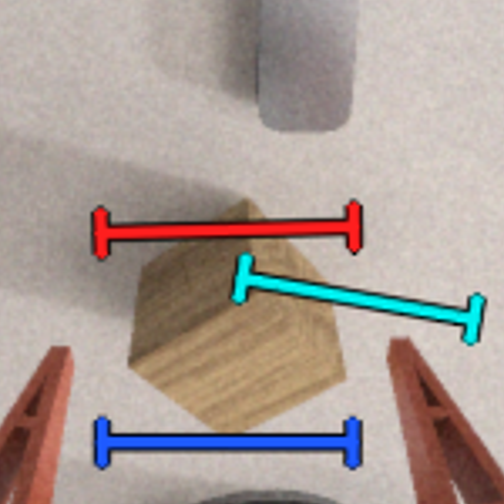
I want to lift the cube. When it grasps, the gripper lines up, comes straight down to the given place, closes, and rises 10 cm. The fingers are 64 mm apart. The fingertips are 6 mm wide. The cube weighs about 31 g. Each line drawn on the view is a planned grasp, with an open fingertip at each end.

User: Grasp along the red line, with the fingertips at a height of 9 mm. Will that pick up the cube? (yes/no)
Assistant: no
